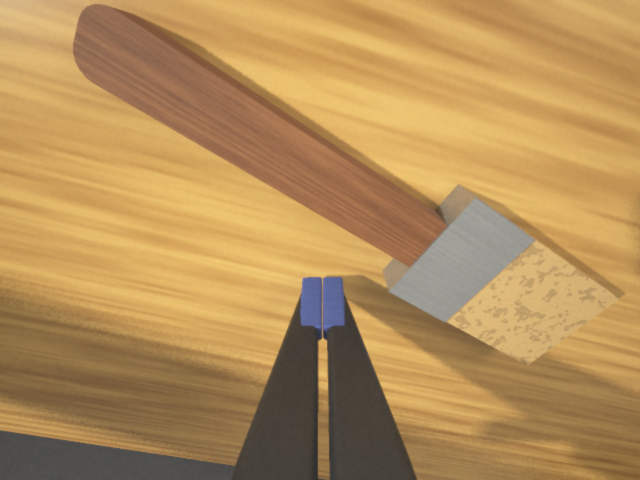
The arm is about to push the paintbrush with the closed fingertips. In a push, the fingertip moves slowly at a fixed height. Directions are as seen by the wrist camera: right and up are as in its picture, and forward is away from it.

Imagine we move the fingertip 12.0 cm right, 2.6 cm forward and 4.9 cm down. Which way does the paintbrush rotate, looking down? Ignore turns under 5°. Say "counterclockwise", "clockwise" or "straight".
straight
